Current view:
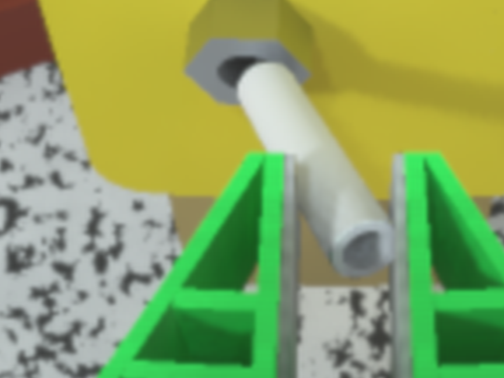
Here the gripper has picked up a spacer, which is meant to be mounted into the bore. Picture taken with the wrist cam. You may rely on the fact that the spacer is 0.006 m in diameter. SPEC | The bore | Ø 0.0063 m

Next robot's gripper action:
Tilt the spacer's tail end 17.2 degrees to the left and 25.9 degrees further from the camera, pivoting on its leading end. Shift the spacer 2 mm to the left. Then slide it straight in.
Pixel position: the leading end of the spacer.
(266, 87)
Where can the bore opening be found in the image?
(246, 73)
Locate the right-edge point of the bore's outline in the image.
(277, 75)
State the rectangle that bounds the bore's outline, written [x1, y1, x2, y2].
[216, 55, 276, 90]
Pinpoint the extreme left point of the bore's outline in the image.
(216, 71)
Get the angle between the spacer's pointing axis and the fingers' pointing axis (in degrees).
33.8 degrees
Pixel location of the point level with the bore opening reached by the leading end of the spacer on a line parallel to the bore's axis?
(266, 74)
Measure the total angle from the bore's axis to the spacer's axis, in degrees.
30.8 degrees
